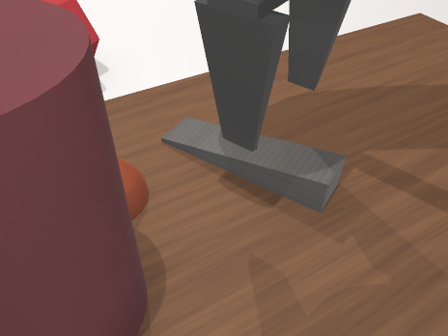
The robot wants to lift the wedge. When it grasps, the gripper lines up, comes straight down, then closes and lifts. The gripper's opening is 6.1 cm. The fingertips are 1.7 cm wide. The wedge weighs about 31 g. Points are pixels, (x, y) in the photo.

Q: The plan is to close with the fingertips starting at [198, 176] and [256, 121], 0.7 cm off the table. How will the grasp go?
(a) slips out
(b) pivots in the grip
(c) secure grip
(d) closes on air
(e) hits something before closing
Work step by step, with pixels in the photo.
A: Way in: clear.
The fingers overlap it by 0.5 cm from their tips.
Width at the pads: 2.6 cm
Once gripped, the pads press on it head-on.
Weight: about 31 g
Center of mass: [266, 161], 2.4 cm horizontally from the middle of where it's gripped
The pads can hold that.
Answer: c
